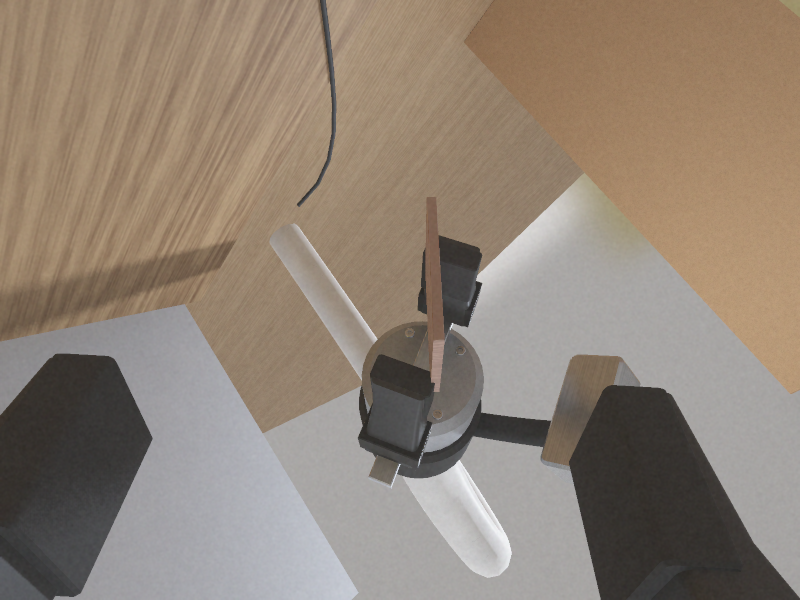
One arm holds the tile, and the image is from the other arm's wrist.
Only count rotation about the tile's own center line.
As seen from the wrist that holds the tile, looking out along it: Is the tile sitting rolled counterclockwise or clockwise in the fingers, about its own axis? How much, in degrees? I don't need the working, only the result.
clockwise, 22°
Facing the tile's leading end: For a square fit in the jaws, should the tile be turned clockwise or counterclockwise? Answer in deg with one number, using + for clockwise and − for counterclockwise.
22
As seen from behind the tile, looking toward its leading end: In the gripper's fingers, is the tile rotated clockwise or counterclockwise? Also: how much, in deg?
clockwise, 22°
